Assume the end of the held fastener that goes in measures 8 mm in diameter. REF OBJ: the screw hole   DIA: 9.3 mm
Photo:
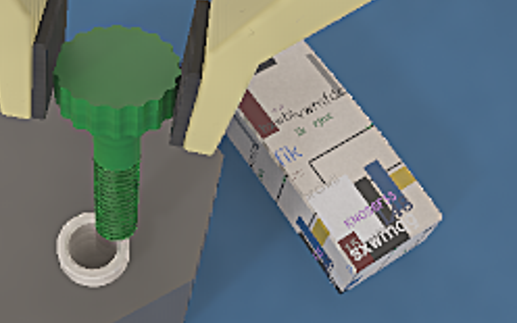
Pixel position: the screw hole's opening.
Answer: (92, 244)

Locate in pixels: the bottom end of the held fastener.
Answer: (115, 225)

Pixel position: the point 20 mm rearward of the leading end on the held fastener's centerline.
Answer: (116, 150)

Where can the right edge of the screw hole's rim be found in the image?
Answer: (117, 242)

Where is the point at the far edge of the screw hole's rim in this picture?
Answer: (90, 221)

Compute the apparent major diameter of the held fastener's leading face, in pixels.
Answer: 41

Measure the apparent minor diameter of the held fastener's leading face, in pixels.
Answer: 33

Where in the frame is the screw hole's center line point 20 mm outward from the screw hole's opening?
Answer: (86, 198)

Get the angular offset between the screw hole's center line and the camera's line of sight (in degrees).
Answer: 22

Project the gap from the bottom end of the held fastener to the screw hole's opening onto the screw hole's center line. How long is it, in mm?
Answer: 1 mm

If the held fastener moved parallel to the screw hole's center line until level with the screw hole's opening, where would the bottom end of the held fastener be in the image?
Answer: (116, 227)

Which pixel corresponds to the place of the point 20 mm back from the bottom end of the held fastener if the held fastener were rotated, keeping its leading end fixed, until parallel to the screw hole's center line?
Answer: (113, 175)

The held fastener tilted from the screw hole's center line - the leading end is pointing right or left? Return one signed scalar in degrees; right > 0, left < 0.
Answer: -3

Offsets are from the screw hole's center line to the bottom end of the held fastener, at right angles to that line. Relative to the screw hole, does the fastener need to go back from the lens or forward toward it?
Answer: Forward toward the lens, 3 mm.

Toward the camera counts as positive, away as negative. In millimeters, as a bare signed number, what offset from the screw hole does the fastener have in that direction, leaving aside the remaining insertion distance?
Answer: -3

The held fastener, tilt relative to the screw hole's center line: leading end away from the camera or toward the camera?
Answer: Toward

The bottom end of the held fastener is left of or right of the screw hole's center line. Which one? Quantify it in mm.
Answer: 5 mm right
